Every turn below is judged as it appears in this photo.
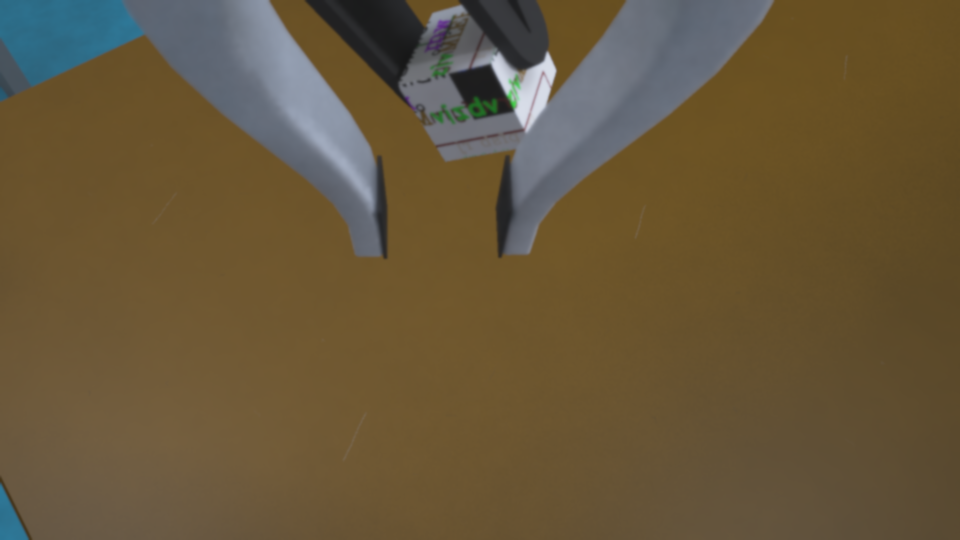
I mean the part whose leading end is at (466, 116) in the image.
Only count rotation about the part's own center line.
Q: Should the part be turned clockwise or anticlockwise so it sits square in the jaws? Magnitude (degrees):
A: 10° anticlockwise
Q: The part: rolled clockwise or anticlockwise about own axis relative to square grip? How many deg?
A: 10° clockwise
